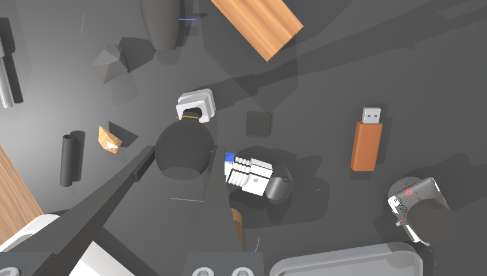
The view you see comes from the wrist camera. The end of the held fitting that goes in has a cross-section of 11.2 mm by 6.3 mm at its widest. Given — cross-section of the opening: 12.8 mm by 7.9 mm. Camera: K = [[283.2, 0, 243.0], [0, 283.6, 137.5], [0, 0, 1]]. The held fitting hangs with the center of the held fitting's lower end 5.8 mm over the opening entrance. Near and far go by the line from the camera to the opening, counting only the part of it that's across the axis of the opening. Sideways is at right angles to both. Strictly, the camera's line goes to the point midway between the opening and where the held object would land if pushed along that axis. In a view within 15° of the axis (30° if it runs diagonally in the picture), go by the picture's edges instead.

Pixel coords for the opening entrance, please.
x=192, y=113
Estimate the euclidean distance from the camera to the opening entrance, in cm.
20.0 cm
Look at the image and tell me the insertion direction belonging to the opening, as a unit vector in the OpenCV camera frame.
[-0.01, -0.36, 0.93]
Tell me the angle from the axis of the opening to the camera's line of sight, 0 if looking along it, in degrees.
19.1 degrees
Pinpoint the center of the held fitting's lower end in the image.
x=190, y=116
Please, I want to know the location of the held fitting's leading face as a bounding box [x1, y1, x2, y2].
[182, 111, 198, 121]
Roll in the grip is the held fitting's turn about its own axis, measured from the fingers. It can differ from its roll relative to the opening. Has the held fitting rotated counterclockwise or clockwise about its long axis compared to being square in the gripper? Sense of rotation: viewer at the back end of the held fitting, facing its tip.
clockwise
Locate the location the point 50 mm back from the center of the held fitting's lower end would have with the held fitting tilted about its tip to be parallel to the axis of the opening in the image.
x=174, y=145
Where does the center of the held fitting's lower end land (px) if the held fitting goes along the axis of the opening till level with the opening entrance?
x=192, y=114
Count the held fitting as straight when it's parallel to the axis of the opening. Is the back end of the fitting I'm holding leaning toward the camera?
Yes.
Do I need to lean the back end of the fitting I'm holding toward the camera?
No.
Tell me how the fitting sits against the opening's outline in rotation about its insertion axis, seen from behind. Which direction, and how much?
Clockwise, 19.3 degrees
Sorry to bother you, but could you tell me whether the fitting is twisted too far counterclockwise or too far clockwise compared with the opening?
Clockwise
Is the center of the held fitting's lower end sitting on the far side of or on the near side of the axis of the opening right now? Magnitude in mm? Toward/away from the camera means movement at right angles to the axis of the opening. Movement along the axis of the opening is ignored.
far side, 0.2 mm
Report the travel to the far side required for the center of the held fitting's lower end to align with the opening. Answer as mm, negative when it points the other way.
-0.2
